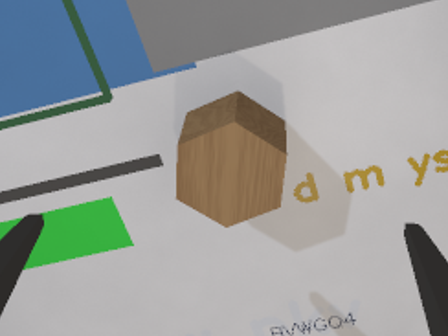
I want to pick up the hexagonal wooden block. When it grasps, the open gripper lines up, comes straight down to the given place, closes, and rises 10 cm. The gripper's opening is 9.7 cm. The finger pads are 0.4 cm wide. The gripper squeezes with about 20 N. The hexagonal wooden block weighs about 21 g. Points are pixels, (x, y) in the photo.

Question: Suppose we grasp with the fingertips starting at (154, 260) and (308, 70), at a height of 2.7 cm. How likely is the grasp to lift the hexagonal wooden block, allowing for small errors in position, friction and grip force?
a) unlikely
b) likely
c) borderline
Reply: c
